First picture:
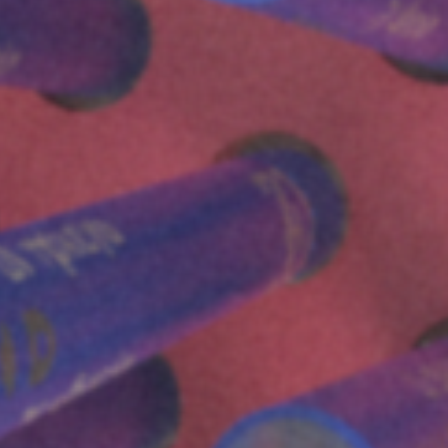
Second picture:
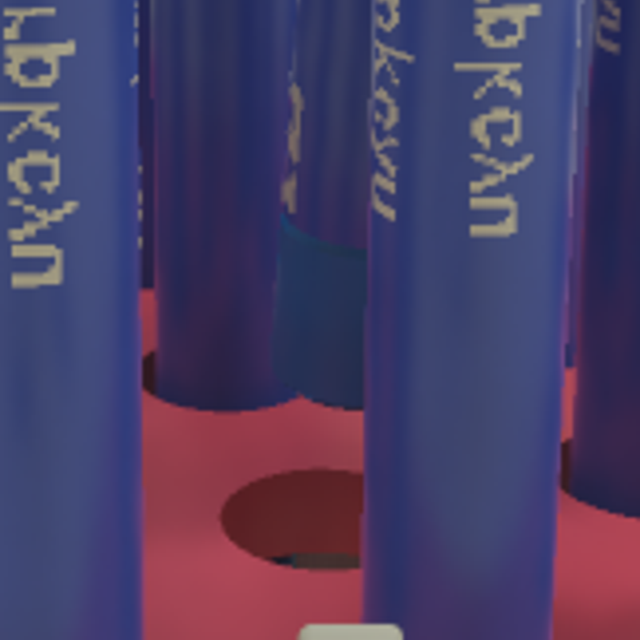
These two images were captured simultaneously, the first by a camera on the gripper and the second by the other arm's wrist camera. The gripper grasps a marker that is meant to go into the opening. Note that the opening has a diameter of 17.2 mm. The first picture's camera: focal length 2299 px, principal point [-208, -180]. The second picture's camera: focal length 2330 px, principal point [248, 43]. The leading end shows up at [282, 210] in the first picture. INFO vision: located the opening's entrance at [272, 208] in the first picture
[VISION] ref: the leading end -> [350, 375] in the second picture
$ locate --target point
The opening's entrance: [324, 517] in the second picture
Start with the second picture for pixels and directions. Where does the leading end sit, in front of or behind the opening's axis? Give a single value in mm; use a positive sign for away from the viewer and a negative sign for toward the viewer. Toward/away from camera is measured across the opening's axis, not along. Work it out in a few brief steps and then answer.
The second picture: leading end at [350, 375], opening at [324, 517]
The first picture: leading end at [282, 210], opening at [272, 208]
Let g be the gap along the axis, d the offset away from the second picture's camera, and s the offset to the right in the second picture
s ≈ 1.9 mm
In the second picture it looks 11.4 mm out along the axis: 0.88 g + 0.48 d = 11.4
In the first picture it looks -1.0 mm out along the axis: 0.21 g - 0.87 d - 0.45 s = -1.0
Solving: g = 11.4 mm, d = 2.9 mm
Answer: 2.9
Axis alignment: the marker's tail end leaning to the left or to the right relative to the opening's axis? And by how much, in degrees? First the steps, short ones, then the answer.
Leading end at [350, 375]
10 mm back along its center line: [360, 266]
If it were straight, that would be at [352, 261]
The difference has a component of 7.9 px to the right
At about 12.46 px/mm, that's 7.9 / 12.46 = 0.6 mm
Its tail end leans asin(0.6 / 10) = 3° that way, so its leading end points to the left
Answer: Right, 3°
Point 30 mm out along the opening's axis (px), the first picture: [207, 210]
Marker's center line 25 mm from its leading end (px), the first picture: [220, 236]
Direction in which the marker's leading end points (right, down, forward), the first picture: [0.43, 0.05, 0.90]
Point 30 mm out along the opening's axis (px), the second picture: [329, 173]
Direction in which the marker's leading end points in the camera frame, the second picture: [-0.06, 0.93, 0.36]
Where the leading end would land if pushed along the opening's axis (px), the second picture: [348, 500]
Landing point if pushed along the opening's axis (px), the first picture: [304, 210]
